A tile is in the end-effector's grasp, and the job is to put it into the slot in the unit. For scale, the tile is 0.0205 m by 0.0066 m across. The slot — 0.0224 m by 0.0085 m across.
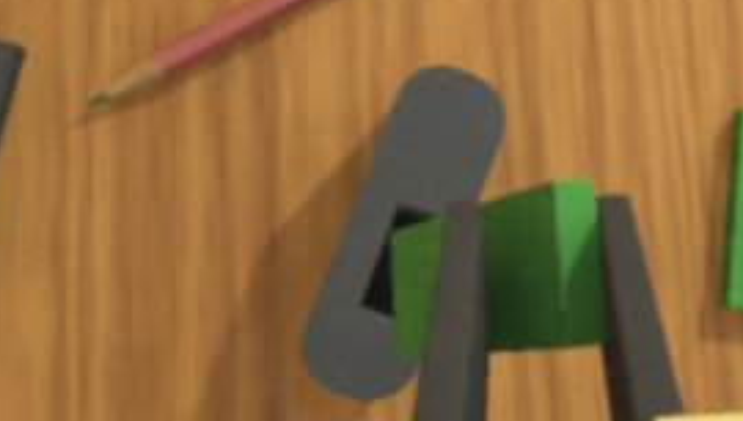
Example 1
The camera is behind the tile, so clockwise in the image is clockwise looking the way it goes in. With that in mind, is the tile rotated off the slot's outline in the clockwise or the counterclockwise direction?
It's rotated off in the counterclockwise direction.

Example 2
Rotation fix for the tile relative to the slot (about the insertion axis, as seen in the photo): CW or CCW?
CW

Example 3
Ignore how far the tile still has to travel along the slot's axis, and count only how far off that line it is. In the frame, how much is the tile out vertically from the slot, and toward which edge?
5 mm, toward the bottom edge

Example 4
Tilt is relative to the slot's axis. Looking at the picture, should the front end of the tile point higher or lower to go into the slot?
higher

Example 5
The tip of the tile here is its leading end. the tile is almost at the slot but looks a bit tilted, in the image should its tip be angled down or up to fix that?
its tip should be angled up.

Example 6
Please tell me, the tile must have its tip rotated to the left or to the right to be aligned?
To the right.

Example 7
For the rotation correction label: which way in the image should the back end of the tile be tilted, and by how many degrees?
Left, 20.1°

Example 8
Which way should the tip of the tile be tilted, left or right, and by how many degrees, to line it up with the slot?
Right, 20.1 degrees
